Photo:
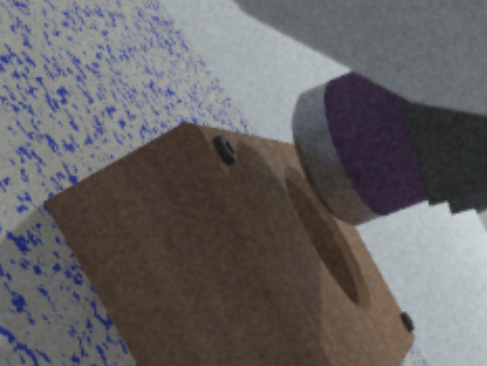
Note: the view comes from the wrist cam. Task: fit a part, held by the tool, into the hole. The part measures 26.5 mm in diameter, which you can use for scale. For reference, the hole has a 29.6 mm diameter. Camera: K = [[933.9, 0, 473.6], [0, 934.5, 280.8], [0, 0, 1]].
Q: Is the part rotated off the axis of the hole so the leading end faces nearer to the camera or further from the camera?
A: further
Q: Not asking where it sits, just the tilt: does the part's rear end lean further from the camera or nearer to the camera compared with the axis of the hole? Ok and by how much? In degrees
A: nearer, 11°
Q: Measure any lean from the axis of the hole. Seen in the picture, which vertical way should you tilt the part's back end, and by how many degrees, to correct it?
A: Up, 8°
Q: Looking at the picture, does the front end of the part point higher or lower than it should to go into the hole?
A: higher
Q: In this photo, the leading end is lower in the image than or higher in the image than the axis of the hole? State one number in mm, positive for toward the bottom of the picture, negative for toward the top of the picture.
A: -13.4
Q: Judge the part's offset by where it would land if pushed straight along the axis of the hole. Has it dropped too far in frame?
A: No
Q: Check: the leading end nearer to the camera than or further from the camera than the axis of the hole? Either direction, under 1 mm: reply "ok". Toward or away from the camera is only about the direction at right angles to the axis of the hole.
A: nearer
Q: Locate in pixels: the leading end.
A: [323, 162]
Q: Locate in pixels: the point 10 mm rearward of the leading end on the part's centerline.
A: [371, 143]
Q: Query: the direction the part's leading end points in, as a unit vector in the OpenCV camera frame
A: [-0.92, 0.31, 0.25]
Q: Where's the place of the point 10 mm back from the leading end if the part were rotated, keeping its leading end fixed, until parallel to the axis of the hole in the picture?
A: [370, 136]
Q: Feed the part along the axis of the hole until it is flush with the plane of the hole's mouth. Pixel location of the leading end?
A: [284, 183]
